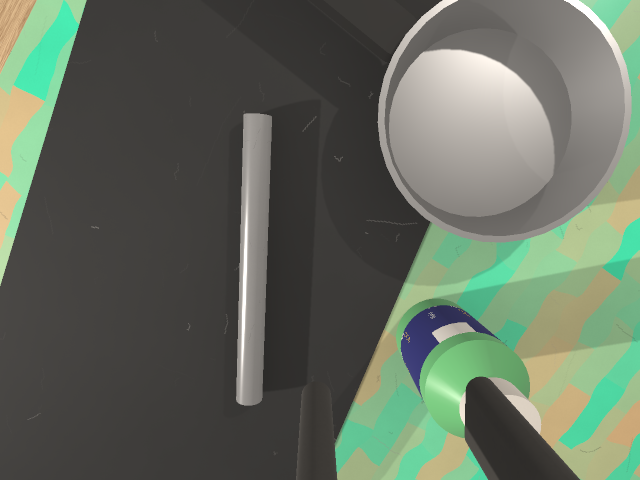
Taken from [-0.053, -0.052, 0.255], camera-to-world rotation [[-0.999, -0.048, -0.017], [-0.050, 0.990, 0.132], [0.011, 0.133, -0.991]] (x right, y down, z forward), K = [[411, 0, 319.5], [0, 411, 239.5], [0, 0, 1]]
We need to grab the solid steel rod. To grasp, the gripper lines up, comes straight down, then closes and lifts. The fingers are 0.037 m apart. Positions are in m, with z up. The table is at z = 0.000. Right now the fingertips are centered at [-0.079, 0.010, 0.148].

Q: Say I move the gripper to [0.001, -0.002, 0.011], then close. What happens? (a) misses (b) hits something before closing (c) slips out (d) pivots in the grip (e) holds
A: b

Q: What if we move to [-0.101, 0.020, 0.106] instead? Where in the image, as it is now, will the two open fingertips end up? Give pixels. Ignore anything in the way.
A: [382, 380] and [479, 377]

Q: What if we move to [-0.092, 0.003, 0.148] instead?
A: [379, 393] and [512, 389]

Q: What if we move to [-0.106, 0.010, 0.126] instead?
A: [409, 381] and [521, 378]

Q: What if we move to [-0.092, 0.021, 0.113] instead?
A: [361, 392] and [462, 389]

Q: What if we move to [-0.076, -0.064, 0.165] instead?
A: [337, 137] and [509, 133]

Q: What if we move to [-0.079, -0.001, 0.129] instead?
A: [331, 351] and [445, 348]
